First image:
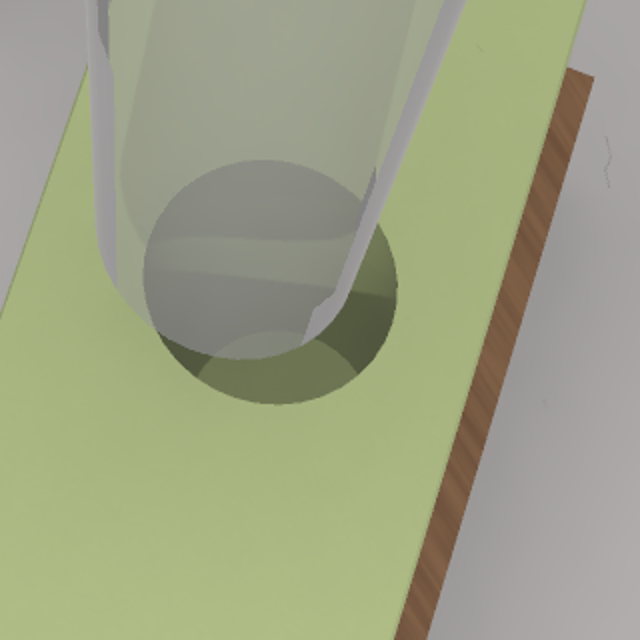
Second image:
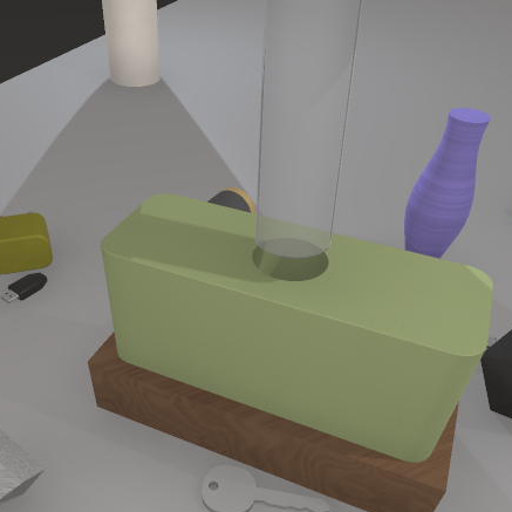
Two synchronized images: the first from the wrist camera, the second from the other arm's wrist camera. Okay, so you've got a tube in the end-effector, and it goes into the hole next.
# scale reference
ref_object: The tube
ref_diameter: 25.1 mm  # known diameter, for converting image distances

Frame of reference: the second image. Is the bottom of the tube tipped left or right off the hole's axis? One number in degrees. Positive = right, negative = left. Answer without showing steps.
3
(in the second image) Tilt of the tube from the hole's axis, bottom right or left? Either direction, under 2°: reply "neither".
Right
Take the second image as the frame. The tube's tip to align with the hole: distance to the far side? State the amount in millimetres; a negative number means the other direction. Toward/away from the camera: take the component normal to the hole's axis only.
3.9
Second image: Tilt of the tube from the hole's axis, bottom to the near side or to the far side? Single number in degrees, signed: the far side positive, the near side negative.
-8
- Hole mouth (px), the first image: [272, 281]
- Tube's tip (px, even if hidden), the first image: [229, 240]
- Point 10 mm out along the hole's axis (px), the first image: [269, 237]
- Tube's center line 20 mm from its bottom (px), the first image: [250, 120]
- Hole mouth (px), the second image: [290, 258]
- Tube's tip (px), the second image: [292, 243]
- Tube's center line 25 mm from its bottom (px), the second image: [299, 167]
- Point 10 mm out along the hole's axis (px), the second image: [293, 233]
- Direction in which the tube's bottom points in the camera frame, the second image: [0.01, 0.82, 0.57]
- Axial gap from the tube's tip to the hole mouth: 8.7 mm
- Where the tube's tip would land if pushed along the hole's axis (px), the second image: [289, 264]
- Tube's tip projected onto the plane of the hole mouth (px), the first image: [234, 279]
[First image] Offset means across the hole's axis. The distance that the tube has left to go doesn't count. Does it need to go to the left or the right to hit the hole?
right
